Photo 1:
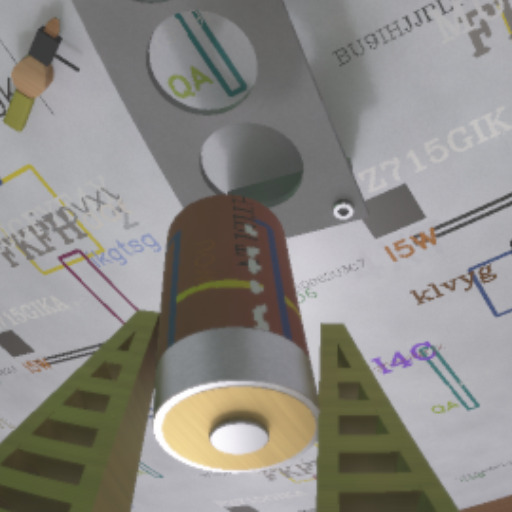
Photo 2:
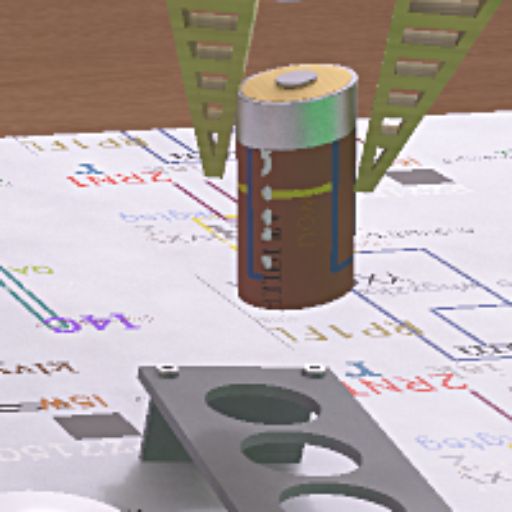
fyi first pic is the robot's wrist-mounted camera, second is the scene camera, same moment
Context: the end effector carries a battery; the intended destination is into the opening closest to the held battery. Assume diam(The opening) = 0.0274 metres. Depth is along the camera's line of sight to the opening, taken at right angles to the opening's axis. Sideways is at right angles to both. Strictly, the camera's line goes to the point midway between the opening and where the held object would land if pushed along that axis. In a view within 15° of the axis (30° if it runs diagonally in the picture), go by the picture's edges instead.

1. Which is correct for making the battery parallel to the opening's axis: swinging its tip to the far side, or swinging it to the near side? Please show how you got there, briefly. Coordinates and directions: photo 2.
If it were straight, the battery would be seen about 72° from end-on
It's seen about 67° from end-on
Its back end leans 72 - 67 = 5° to the near side, so its tip points to the far side
Final answer: near side
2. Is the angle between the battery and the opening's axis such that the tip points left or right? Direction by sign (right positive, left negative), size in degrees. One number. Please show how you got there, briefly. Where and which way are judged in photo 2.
Tip at [295, 289]
50 mm back along its center line: [296, 82]
If it were straight, that would be at [340, 76]
The difference has a component of 42.9 px left
At about 4.65 px/mm, that's 42.9 / 4.65 = 9.2 mm
Its back end leans asin(9.2 / 50) = 11° that way, so its tip points right
Final answer: 11
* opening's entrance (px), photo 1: [250, 168]
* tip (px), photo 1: [226, 243]
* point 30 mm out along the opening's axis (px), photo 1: [234, 246]
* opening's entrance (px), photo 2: [262, 403]
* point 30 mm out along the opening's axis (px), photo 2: [288, 285]
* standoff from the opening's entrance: 29.3 mm
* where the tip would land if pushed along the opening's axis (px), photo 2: [270, 404]
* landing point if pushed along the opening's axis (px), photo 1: [244, 167]
